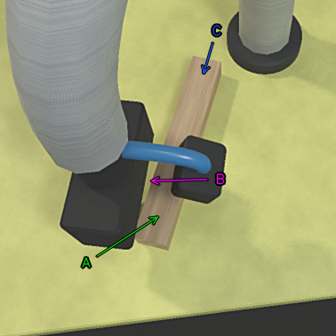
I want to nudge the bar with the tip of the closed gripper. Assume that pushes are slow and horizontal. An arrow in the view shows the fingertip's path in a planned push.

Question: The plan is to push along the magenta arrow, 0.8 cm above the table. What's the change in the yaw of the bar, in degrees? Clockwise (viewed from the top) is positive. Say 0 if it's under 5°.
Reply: 24
